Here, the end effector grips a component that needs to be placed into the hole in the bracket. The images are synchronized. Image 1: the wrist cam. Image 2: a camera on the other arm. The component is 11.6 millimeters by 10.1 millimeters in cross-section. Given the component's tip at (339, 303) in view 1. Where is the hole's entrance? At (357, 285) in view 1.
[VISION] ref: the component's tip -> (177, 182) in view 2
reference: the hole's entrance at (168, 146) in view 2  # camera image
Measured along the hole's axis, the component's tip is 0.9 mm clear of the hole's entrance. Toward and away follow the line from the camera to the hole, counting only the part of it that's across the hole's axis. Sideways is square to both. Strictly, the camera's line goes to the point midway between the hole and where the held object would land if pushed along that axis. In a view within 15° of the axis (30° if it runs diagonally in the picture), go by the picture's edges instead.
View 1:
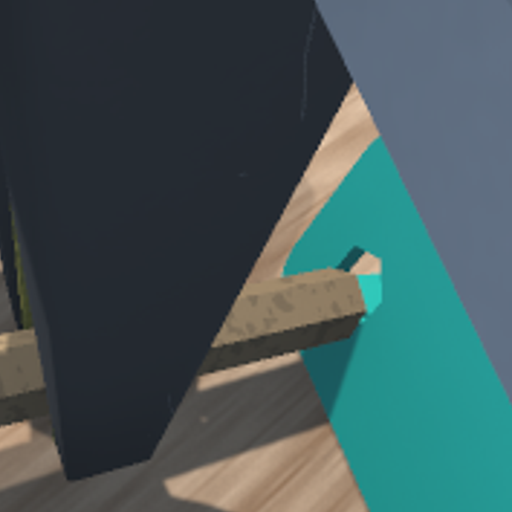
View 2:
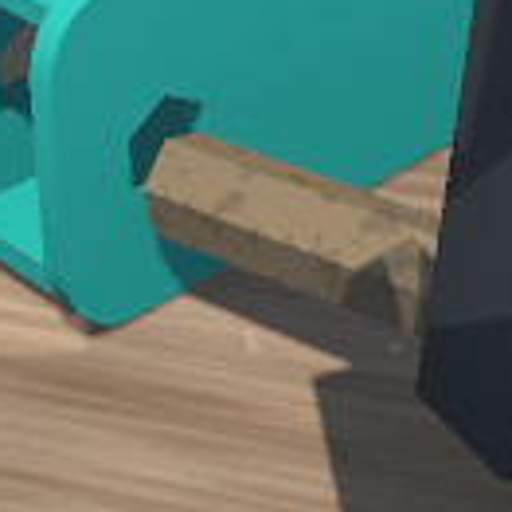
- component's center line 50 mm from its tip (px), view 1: (75, 363)
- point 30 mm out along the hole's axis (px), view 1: (192, 296)
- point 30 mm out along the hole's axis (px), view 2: (369, 258)
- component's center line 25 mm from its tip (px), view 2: (367, 253)
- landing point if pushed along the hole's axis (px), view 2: (171, 179)
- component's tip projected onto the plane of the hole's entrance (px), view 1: (343, 302)
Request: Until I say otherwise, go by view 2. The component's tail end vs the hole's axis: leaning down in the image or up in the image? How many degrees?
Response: up, 7°
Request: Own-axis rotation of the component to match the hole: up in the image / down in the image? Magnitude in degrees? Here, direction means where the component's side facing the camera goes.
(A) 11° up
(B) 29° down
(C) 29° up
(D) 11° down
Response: A
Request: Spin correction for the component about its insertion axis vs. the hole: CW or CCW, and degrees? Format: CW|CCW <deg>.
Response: CW 11
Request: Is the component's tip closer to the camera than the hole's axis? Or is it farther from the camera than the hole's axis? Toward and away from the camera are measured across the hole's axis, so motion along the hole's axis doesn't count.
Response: farther
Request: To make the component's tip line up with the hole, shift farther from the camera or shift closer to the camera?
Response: closer
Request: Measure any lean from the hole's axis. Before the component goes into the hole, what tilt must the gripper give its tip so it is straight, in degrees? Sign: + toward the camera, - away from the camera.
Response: -5°
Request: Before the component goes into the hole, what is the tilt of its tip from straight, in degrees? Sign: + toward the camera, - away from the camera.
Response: +5°
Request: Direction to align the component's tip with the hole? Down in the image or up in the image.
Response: up
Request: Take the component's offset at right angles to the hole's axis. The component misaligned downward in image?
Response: Yes
